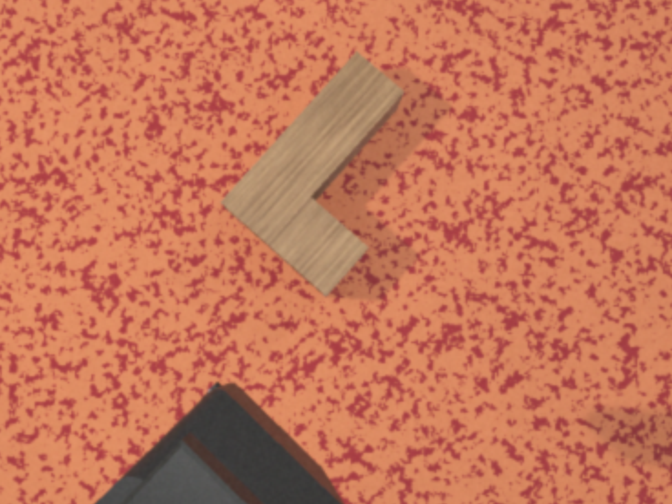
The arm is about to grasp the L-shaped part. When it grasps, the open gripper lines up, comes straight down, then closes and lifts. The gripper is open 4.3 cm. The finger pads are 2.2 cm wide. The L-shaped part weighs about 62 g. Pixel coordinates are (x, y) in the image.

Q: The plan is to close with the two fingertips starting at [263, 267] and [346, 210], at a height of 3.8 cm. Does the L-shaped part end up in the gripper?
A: No
